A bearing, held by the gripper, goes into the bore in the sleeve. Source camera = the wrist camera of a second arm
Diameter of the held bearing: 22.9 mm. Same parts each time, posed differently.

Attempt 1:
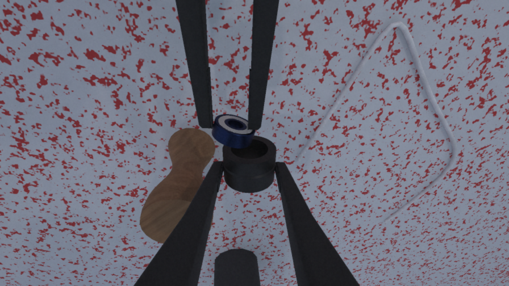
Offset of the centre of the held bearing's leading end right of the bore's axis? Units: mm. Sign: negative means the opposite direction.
-10.4
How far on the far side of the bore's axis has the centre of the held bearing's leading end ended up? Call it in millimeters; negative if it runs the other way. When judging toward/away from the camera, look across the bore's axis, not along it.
-10.8
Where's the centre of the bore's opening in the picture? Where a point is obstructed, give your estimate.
(249, 148)
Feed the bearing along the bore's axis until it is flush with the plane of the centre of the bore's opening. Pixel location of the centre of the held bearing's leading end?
(232, 158)

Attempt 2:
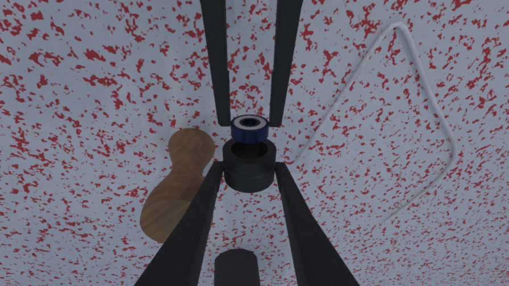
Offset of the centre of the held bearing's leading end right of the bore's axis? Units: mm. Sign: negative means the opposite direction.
0.0
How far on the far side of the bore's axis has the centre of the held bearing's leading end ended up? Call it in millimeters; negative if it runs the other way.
0.0
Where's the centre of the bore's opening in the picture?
(249, 148)
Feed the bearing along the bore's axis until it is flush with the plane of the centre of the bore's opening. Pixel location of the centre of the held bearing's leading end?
(249, 148)

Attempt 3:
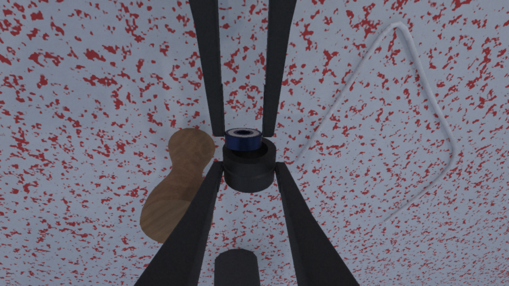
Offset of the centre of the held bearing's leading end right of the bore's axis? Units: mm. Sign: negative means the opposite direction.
-4.0
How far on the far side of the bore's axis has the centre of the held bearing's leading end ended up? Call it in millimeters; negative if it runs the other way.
-0.1
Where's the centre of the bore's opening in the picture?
(249, 148)
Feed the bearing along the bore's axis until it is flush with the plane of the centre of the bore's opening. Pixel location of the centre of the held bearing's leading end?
(243, 148)

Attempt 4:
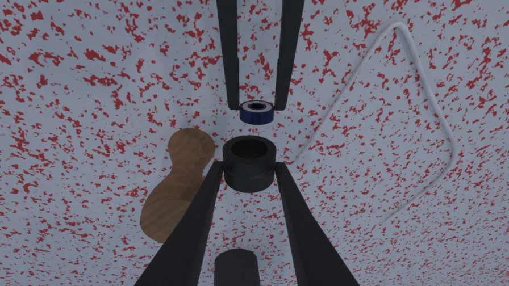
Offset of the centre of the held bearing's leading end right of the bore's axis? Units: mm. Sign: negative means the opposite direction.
4.2
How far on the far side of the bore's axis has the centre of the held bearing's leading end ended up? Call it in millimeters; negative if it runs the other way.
17.5
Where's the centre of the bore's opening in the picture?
(249, 148)
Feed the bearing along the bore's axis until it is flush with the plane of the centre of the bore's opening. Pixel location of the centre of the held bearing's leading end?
(256, 134)

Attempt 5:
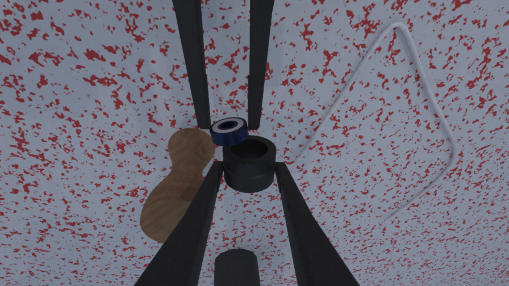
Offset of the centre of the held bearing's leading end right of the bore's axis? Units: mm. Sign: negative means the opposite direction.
-11.8
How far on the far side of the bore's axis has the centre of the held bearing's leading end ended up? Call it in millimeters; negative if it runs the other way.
1.3
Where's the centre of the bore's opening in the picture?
(249, 148)
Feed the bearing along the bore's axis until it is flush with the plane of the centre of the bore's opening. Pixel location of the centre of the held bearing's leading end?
(230, 147)

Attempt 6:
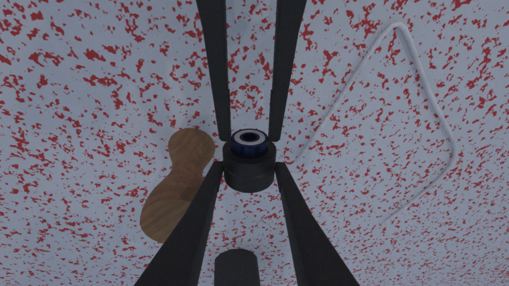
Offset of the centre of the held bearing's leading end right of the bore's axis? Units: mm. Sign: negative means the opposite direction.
0.0
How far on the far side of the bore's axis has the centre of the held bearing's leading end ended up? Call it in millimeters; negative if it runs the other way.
0.1
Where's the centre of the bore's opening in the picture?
(249, 148)
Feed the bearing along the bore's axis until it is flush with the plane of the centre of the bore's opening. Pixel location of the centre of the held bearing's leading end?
(249, 148)

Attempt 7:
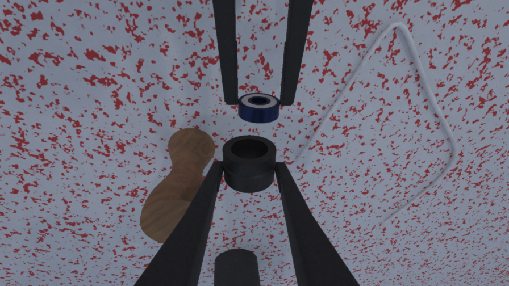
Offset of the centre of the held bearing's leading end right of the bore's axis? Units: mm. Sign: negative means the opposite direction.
4.9
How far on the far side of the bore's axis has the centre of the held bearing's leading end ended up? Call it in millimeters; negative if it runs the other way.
-4.3
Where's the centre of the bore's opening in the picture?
(249, 148)
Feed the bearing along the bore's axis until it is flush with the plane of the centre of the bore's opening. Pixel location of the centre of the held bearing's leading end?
(257, 152)

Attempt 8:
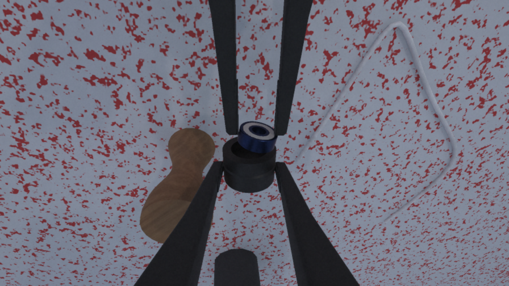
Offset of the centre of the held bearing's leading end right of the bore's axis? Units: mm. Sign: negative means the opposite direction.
3.9
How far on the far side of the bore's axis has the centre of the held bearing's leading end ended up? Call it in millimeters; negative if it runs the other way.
-4.0
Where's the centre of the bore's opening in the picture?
(249, 148)
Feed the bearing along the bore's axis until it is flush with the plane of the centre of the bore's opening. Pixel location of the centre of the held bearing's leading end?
(255, 151)
